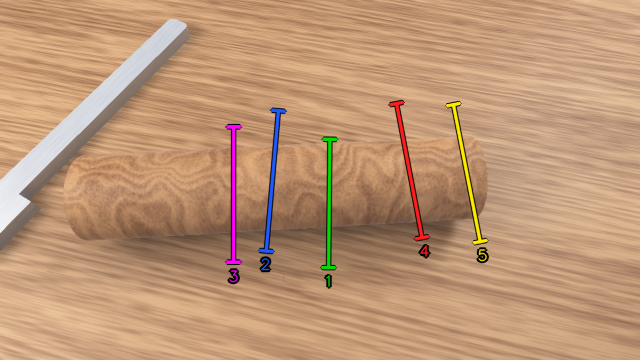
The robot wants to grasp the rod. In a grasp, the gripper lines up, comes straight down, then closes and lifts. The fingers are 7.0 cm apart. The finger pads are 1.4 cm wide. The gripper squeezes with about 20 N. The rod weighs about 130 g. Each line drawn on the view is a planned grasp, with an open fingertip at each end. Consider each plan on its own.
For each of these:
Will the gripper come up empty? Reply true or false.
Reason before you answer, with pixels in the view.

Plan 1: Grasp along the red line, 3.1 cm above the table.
Open fingertips: (396, 103) and (422, 237)
Way in: clear.
The fingers overlap it by 0.8 cm from their tips.
They meet a corner or a slope.
That's too steep for friction to hold.
Answer: true

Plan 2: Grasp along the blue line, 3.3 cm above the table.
Open fingertips: (266, 250) and (278, 110)
Way in: clear.
The fingers overlap it by 0.6 cm from their tips.
They meet a corner or a slope.
That's too steep for friction to hold.
Answer: true

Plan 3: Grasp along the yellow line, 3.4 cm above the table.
Open fingertips: (480, 241) and (453, 104)
Way in: clear.
The fingers overlap it by 0.6 cm from their tips.
They meet a corner or a slope.
That's too steep for friction to hold.
Answer: true
